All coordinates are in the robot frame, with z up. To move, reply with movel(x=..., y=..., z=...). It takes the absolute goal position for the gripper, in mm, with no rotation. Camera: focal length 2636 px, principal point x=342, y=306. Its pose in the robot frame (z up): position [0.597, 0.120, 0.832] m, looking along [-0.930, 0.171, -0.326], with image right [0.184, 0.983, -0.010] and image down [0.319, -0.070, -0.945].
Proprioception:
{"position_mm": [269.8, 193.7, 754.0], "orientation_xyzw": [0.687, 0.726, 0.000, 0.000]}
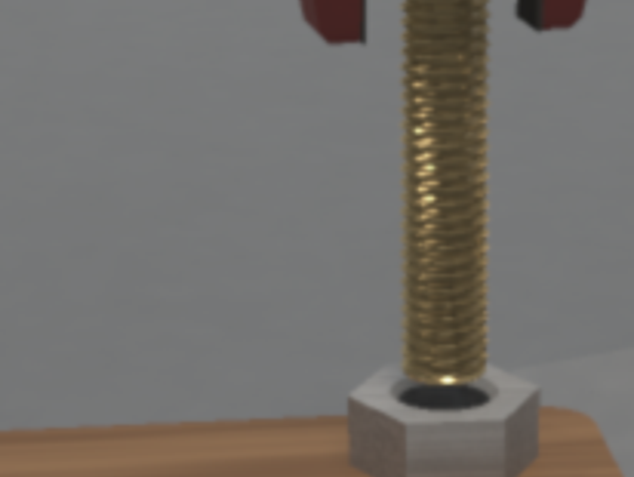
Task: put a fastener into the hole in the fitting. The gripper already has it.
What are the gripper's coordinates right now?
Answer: [269.8, 193.7, 754.0]

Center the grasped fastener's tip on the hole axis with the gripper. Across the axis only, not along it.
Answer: movel(x=269.8, y=193.7, z=754.0)

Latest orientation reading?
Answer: [0.687, 0.726, 0.000, 0.000]
